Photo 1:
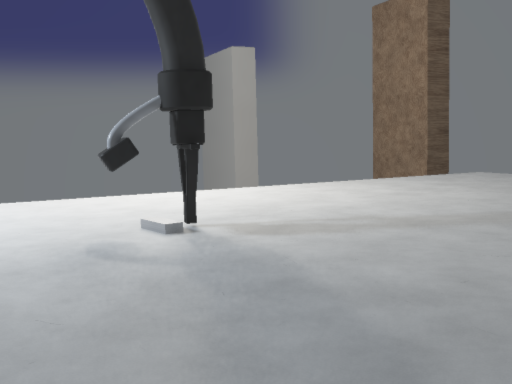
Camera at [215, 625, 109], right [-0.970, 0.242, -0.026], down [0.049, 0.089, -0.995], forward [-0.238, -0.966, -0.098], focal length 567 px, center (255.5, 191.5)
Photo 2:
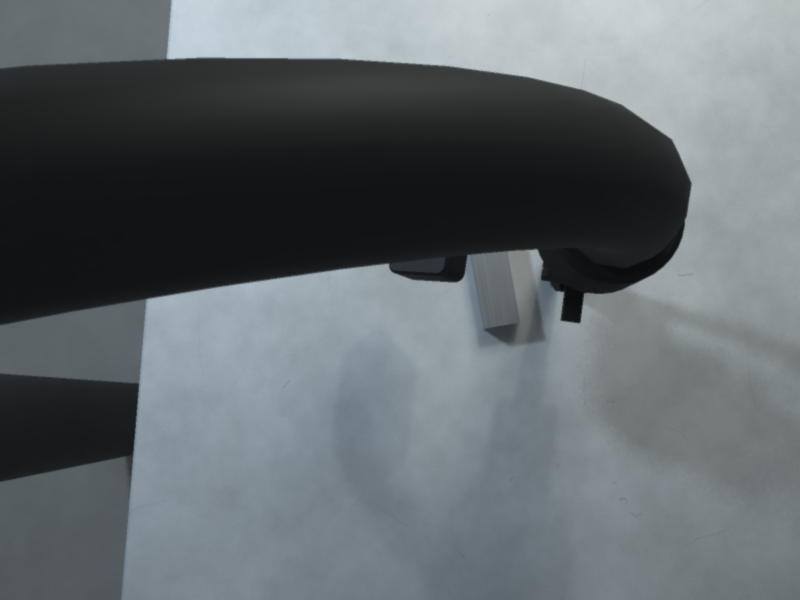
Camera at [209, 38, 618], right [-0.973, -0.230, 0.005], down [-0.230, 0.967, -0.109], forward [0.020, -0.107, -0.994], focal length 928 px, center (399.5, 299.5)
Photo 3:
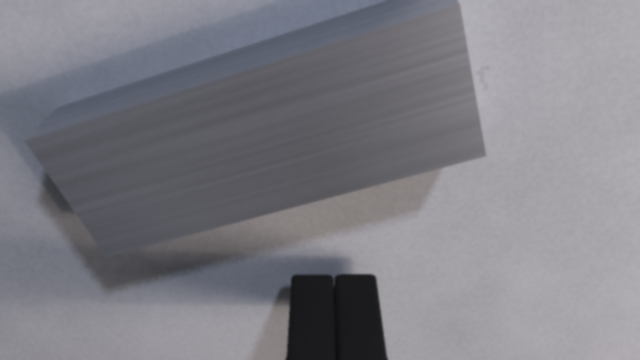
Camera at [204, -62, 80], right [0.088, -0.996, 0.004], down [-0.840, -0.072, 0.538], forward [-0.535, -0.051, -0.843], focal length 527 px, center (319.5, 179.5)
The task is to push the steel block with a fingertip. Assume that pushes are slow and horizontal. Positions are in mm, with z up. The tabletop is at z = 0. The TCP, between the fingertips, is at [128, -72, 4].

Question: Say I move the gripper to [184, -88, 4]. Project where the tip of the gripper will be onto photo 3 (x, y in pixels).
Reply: [484, 22]

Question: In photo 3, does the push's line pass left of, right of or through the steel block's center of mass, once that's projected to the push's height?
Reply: Right of it

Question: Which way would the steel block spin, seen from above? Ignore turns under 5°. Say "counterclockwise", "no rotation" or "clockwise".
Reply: counterclockwise
